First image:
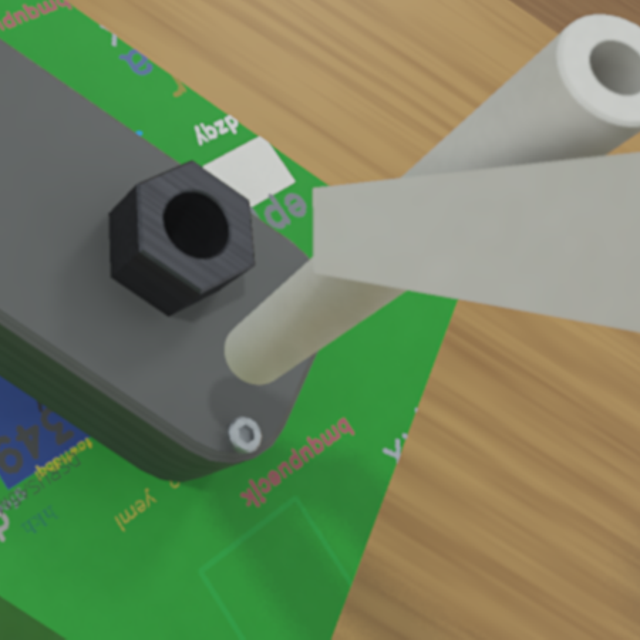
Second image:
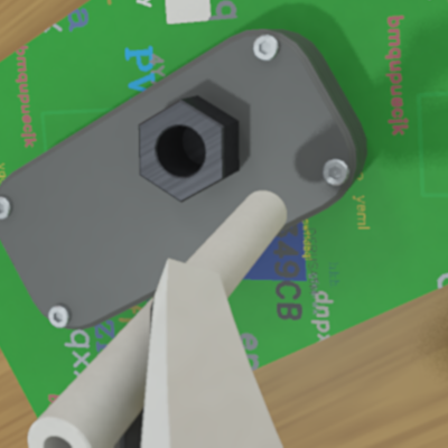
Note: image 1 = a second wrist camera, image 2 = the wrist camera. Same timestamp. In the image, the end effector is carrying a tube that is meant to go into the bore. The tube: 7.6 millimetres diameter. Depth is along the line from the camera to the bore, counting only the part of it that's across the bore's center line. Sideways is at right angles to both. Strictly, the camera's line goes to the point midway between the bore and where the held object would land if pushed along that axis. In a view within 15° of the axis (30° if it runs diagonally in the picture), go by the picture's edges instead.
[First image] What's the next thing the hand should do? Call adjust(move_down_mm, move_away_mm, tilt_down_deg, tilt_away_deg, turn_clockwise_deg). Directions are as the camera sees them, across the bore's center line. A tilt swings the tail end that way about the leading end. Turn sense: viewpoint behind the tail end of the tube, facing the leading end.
adjust(-17.2, 10.3, 5, 9, 0)
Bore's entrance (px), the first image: [197, 223]
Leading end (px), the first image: [255, 353]
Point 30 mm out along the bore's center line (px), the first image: [322, 117]
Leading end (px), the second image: [265, 211]
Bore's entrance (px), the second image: [180, 151]
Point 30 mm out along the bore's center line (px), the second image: [112, 178]
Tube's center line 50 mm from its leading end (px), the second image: [131, 367]
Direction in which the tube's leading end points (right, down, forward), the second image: [0.39, -0.29, 0.87]
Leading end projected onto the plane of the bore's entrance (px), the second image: [277, 201]
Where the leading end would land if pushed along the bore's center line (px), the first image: [220, 372]

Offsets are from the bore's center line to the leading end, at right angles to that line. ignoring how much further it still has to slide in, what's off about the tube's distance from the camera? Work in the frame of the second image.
it's too close
